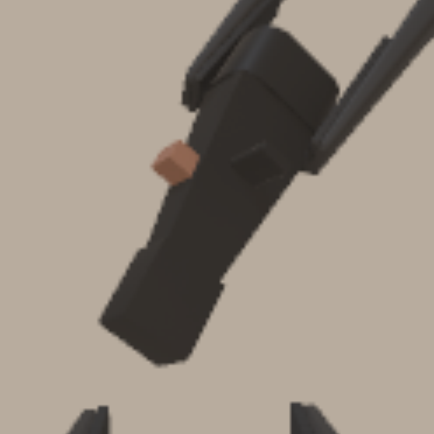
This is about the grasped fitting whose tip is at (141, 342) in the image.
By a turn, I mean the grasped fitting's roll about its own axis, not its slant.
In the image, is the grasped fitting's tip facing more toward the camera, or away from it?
toward
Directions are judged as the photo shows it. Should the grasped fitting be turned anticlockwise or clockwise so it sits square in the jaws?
anticlockwise
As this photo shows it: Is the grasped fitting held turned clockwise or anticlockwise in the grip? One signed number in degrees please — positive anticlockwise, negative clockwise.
-30
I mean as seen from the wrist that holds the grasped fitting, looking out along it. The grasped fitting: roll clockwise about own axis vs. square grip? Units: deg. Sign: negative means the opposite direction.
-30
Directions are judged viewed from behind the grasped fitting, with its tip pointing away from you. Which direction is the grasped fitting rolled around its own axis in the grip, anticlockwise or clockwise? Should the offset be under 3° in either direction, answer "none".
anticlockwise
